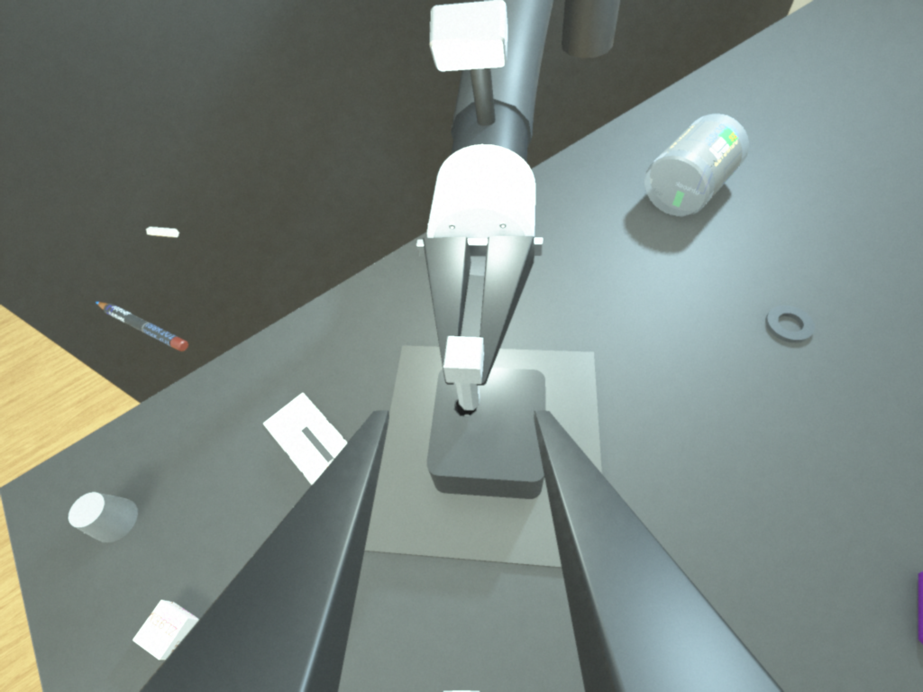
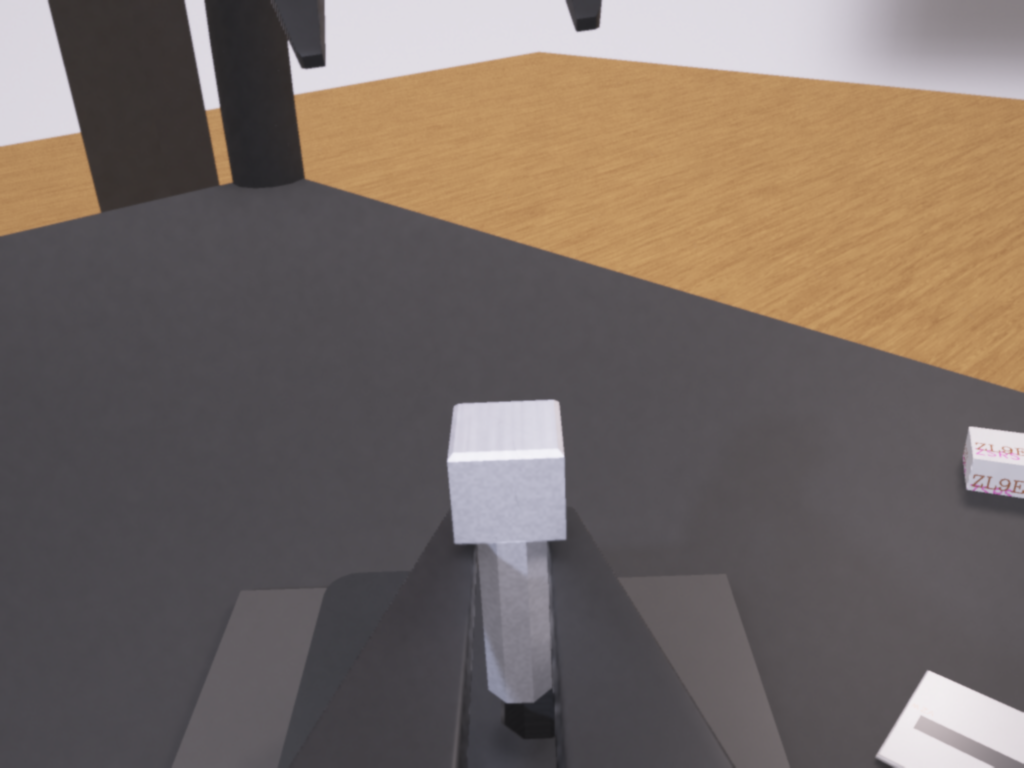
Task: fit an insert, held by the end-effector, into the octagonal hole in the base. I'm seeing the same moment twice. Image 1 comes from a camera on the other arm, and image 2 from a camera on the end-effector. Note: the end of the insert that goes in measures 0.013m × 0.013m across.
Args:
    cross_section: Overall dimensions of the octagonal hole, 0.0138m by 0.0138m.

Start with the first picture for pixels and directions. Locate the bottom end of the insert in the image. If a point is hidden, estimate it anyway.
[469, 401]

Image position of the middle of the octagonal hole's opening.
[465, 406]

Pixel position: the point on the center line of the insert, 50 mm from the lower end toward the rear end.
[464, 361]

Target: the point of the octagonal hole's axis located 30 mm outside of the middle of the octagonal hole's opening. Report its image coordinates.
[462, 384]

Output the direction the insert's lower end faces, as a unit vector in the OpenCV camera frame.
[0.07, 0.54, 0.84]

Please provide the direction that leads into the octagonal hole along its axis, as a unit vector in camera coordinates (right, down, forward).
[0.08, 0.55, 0.83]

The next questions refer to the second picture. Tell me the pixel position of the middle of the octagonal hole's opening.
[536, 710]

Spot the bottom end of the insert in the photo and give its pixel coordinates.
[520, 681]

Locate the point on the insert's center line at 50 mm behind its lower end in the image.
[508, 477]

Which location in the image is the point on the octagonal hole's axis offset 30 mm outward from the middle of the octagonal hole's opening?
[532, 599]

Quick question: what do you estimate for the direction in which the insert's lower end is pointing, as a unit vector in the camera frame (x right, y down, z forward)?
[0.05, 0.89, 0.45]

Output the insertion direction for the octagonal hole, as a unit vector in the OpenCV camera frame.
[0.04, 0.89, 0.46]

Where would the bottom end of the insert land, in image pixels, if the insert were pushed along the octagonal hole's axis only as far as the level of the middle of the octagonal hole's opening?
[521, 709]

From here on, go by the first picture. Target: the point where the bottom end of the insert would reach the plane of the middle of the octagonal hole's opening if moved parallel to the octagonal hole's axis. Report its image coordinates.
[470, 406]

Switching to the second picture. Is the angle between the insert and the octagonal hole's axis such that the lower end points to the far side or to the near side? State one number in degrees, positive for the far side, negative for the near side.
-0.5
